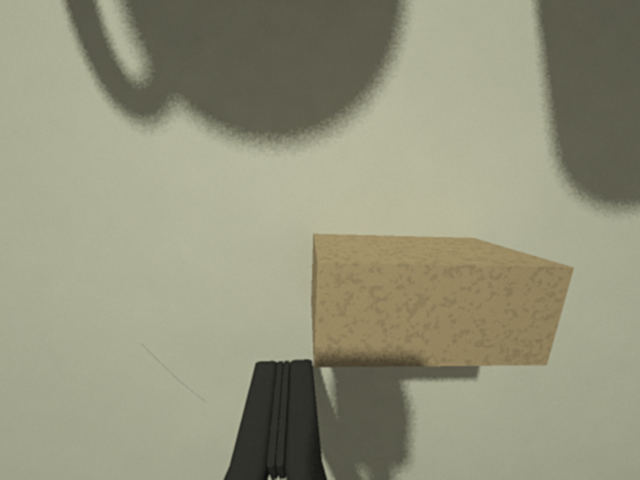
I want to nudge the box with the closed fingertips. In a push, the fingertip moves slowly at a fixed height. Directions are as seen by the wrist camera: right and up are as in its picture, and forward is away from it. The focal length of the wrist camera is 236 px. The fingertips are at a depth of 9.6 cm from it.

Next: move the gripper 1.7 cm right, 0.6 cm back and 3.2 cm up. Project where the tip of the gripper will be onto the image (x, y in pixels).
[327, 292]

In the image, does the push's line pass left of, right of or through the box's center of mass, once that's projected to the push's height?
Left of it

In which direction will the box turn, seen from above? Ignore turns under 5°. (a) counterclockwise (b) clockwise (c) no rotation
b

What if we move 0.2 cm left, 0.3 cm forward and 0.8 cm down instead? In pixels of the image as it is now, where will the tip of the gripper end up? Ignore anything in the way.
[281, 382]

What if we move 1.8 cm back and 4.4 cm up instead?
[276, 263]
